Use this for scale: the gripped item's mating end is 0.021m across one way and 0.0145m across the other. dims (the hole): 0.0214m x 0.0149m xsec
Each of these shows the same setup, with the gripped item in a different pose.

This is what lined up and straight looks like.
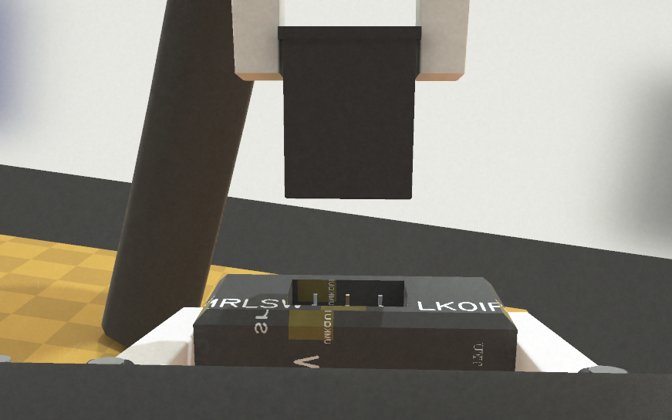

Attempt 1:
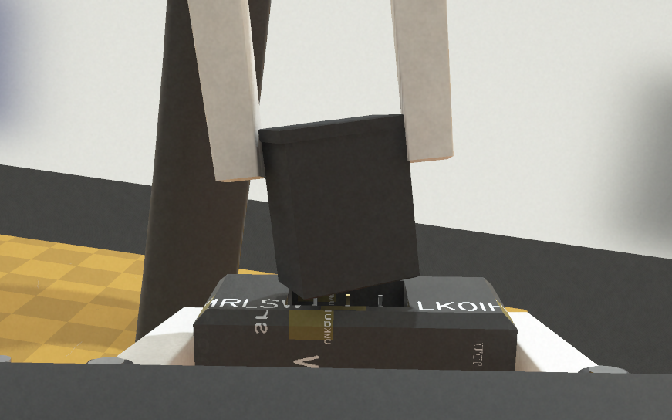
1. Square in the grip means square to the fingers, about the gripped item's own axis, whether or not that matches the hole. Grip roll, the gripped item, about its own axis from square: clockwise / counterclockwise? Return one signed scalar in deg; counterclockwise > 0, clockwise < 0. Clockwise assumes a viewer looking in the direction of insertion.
23
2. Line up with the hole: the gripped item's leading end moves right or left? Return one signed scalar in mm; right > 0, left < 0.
0.1
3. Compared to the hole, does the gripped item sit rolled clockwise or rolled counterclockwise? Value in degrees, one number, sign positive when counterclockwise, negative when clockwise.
23
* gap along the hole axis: 3.3 mm

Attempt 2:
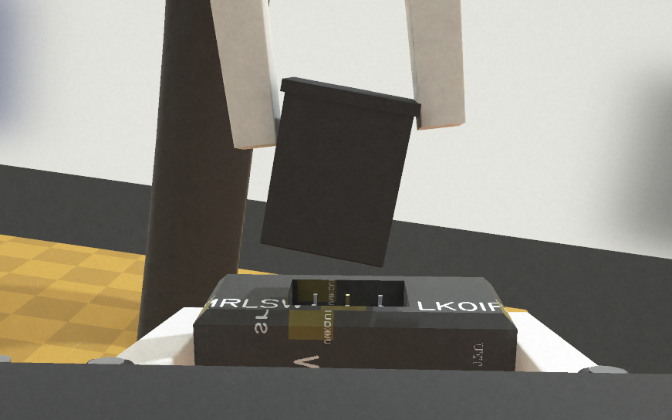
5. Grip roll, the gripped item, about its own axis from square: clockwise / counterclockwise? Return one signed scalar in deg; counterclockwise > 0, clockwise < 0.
-3
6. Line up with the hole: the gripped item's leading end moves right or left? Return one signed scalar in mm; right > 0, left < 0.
4.1
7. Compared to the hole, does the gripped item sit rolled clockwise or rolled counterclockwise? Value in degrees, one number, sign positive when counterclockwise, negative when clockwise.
-3
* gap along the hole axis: 8.9 mm

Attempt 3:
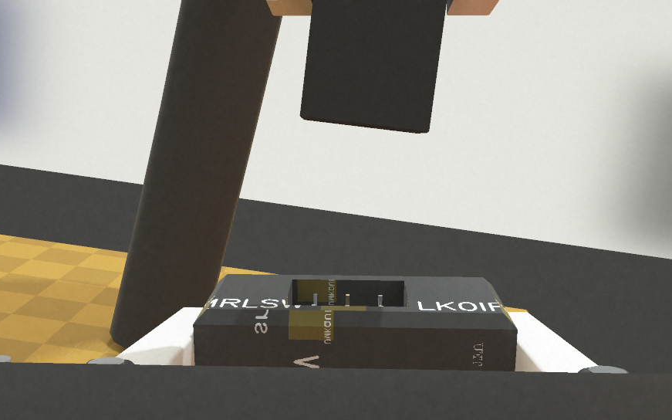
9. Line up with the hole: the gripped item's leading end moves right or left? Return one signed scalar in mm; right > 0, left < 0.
-2.3
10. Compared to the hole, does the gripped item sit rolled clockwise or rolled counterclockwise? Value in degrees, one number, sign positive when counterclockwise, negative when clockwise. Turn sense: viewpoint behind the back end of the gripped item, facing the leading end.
2
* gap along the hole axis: 29.9 mm

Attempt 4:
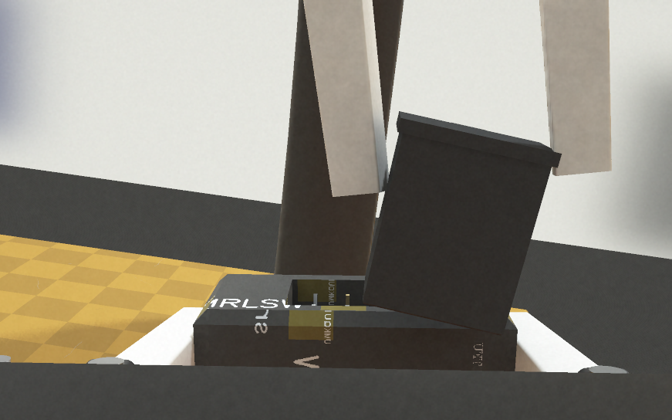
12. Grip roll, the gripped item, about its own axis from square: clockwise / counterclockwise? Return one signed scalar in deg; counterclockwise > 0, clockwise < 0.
9
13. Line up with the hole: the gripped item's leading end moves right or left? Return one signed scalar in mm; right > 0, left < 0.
-13.7
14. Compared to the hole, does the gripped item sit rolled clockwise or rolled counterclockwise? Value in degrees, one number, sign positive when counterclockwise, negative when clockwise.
-2
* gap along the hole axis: 3.9 mm

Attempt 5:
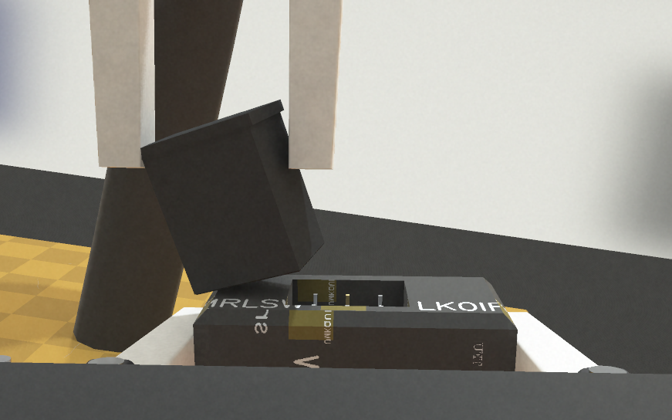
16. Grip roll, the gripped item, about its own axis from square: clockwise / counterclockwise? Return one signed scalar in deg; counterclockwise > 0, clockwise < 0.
-15
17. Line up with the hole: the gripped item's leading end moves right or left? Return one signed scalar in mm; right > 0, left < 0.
15.6
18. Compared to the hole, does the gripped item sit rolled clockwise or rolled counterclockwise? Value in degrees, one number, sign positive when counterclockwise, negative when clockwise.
-15
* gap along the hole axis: 3.8 mm

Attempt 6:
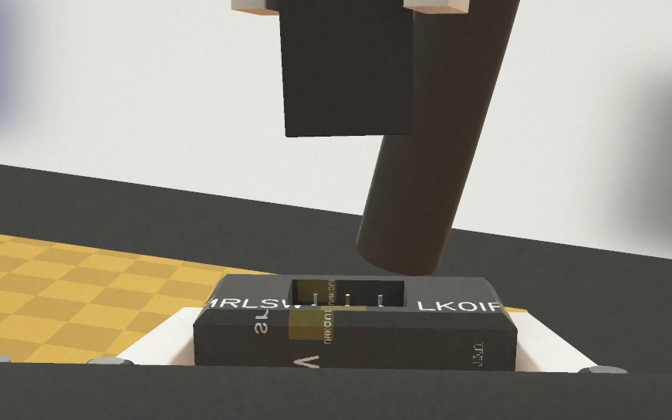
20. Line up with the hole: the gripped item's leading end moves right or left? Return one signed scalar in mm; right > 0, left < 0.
-0.1
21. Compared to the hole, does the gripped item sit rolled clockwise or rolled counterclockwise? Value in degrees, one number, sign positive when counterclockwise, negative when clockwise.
0
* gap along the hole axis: 29.3 mm
